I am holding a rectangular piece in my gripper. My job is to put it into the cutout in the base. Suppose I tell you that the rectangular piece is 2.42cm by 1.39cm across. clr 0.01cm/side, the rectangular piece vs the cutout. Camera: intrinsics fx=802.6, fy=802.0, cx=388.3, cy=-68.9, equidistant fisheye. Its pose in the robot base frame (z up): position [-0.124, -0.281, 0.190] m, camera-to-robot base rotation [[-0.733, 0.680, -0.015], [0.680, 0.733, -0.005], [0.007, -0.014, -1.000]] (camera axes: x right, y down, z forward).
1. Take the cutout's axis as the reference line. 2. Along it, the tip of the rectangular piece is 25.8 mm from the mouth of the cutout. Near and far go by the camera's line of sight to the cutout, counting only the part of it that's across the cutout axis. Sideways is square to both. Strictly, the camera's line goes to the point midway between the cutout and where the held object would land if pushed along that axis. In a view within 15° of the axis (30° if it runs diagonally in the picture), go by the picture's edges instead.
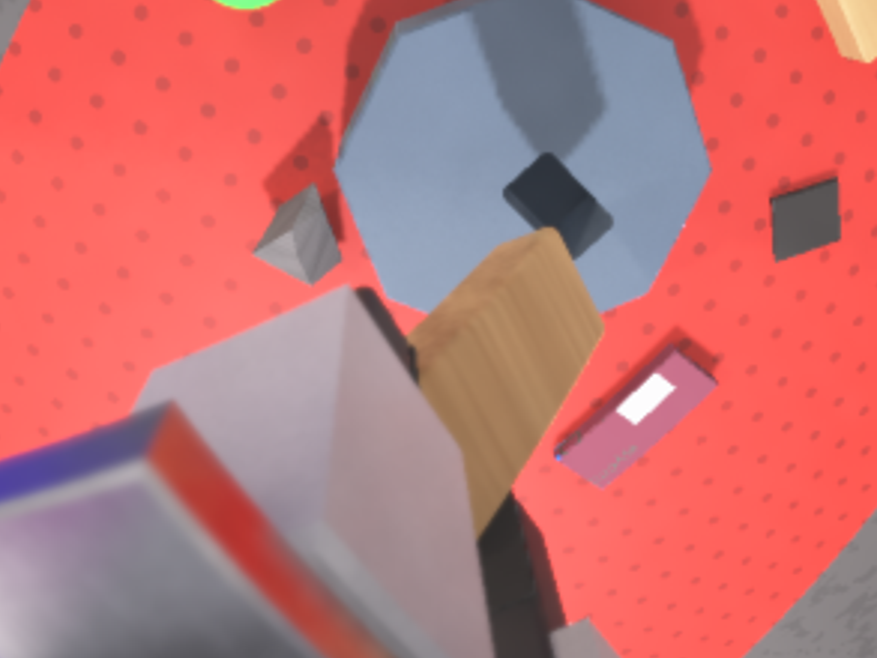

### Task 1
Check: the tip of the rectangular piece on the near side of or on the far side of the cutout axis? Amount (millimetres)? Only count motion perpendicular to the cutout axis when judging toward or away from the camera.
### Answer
far side, 3.0 mm
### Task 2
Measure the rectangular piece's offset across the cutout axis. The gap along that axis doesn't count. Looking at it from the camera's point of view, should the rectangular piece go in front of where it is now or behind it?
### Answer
front
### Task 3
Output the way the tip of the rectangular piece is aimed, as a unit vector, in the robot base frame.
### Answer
[-0.40, 0.29, -0.87]
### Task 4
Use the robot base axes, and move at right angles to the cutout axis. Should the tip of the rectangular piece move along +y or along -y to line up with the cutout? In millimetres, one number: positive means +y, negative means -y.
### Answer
-0.8
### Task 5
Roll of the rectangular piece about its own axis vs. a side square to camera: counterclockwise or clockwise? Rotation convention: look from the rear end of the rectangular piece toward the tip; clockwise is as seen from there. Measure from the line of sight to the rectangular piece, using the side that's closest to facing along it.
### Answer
clockwise
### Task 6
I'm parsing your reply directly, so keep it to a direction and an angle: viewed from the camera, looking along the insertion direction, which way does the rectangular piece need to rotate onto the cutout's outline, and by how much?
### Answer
counterclockwise 14°
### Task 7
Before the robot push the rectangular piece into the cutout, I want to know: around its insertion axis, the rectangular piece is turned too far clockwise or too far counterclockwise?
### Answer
Too far clockwise
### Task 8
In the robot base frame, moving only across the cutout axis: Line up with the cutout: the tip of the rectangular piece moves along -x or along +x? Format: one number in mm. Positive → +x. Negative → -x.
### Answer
-9.7
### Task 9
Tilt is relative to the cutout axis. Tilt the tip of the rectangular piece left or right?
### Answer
Left
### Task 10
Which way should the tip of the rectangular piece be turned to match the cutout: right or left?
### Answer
Left
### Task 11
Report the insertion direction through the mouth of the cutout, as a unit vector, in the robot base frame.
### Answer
[0.00, 0.00, -1.00]
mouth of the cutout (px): x=559, y=208
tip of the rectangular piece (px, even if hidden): x=551, y=288
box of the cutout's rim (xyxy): [498, 148, 617, 265]
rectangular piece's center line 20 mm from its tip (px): x=513, y=338
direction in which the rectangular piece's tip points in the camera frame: [0.49, -0.04, 0.87]
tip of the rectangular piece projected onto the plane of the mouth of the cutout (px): x=528, y=240
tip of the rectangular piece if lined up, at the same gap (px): x=588, y=251
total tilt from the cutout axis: 30°
